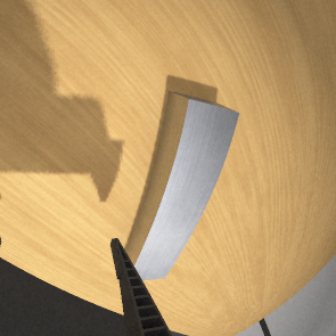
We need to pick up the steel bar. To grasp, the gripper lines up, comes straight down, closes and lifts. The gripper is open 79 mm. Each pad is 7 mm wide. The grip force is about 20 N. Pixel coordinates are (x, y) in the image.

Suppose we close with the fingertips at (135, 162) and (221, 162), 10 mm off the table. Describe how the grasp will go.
It swings in the fingers, since they grip too far from its center of mass.
